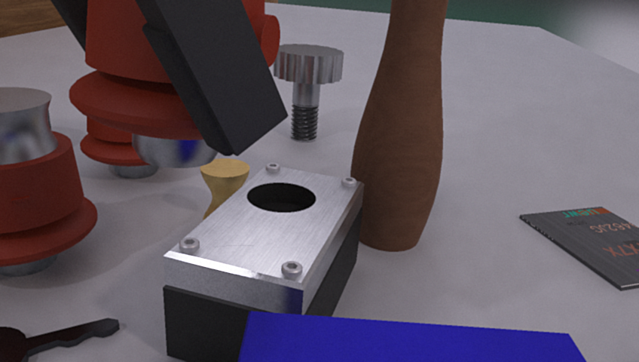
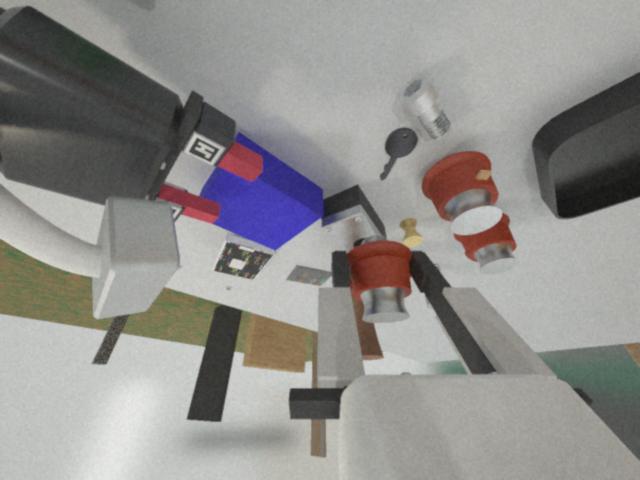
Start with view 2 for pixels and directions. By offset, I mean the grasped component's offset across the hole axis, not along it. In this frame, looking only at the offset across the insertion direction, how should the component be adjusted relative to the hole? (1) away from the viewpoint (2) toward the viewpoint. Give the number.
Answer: 1
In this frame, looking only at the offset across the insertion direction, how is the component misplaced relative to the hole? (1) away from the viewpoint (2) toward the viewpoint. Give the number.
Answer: 2
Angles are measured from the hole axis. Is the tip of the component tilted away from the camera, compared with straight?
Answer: No
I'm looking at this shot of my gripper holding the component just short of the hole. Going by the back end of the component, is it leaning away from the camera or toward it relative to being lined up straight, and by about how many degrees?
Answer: Away from the camera, 4°
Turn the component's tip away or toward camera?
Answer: away
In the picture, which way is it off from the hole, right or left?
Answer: right
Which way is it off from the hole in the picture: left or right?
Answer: Right
